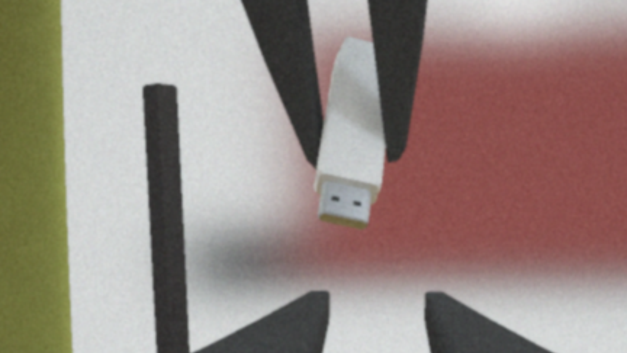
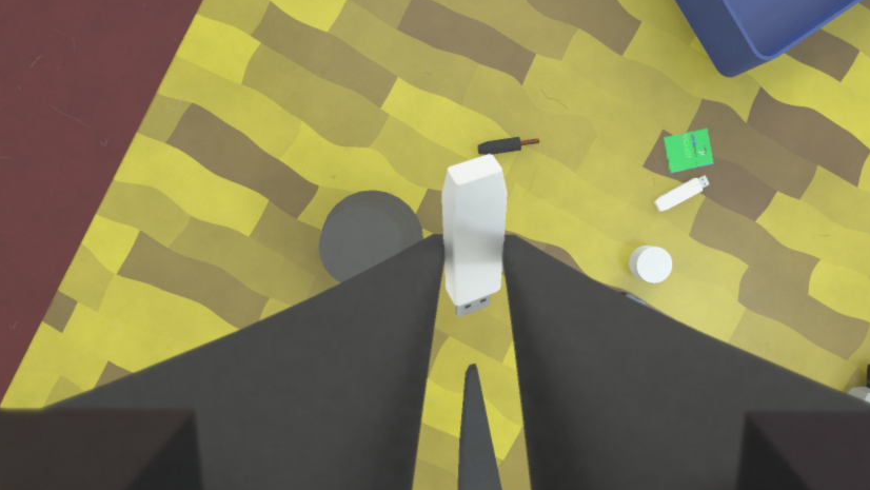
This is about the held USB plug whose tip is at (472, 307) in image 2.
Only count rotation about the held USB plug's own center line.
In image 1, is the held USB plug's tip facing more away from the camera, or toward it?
Toward
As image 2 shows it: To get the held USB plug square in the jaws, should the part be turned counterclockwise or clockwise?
Clockwise
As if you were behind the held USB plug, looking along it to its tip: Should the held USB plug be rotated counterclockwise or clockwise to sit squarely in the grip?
Clockwise
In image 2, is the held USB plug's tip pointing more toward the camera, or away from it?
Away
